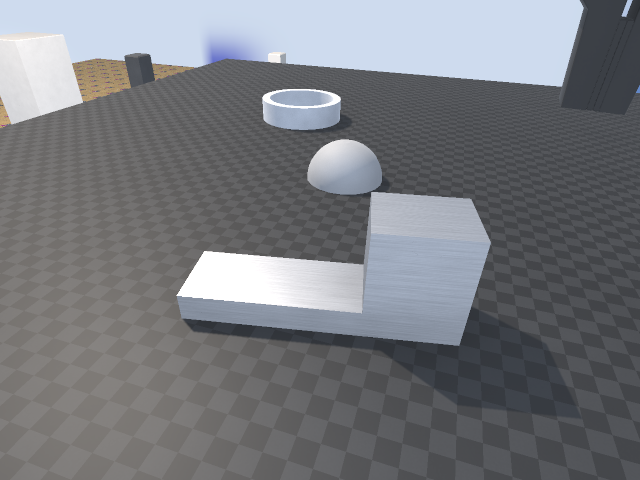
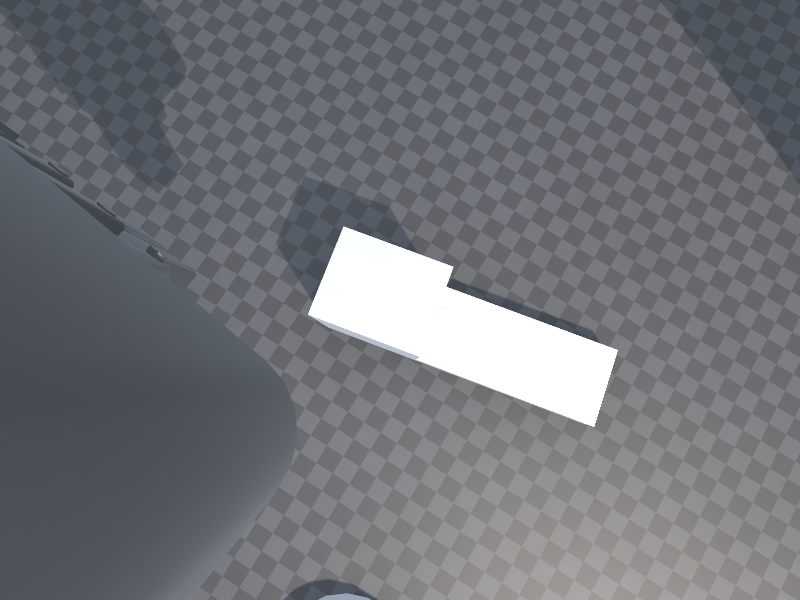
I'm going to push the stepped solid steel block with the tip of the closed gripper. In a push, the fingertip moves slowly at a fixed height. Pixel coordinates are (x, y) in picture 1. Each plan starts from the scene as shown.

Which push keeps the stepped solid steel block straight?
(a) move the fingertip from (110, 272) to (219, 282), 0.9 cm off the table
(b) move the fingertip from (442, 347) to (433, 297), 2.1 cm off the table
(a)

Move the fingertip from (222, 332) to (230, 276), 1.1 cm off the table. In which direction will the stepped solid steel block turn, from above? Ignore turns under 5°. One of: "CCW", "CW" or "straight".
CW

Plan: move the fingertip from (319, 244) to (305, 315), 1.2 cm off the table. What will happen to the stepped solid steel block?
It slides, and turns counterclockwise by about 35° (seen from above).

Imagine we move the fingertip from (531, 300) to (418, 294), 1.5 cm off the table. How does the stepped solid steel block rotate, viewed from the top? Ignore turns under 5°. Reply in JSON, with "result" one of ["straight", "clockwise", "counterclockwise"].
{"result": "straight"}
